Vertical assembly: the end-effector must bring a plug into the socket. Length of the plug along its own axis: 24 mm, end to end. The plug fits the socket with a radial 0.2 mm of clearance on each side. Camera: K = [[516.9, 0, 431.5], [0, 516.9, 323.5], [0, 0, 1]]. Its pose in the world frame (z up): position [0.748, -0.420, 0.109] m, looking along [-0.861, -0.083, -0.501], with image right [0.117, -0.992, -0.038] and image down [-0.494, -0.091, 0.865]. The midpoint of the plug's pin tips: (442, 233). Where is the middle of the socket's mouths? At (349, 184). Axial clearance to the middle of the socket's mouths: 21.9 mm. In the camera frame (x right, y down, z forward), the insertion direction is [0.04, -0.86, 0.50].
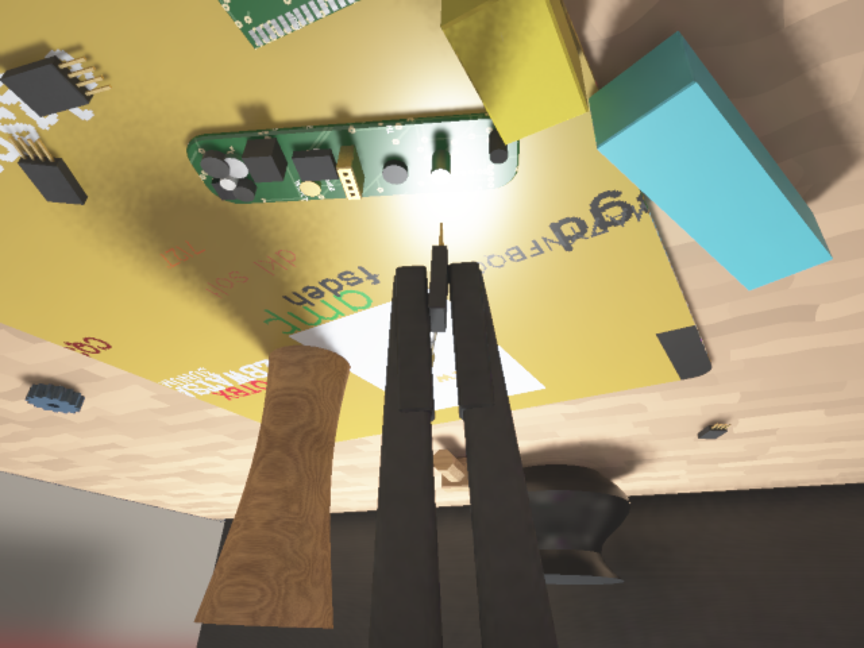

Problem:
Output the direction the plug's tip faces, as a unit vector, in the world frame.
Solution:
[0.02, -0.01, -1.00]
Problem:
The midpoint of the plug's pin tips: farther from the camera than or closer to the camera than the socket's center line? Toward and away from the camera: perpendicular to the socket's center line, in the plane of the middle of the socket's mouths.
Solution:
Closer
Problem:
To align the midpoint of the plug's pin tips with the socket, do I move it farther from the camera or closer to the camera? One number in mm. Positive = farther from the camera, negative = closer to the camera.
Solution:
10
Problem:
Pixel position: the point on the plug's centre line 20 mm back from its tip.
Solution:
(438, 304)
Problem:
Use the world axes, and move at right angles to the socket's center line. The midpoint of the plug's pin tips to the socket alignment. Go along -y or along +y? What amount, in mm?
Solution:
+y, 25 mm
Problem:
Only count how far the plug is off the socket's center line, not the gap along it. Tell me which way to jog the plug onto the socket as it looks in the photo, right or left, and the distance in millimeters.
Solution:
Left, 25 millimeters
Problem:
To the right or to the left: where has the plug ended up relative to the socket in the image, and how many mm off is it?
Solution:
To the right, 25 mm
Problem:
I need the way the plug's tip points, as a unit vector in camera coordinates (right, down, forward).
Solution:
[0.05, -0.87, 0.49]
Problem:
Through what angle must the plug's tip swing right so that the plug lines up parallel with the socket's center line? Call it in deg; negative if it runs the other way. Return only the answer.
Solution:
-1
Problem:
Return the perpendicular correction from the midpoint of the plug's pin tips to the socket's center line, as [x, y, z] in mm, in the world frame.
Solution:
[-9.8, 24.9, 0.0]
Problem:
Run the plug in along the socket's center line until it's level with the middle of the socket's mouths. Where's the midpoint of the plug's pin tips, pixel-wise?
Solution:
(444, 168)
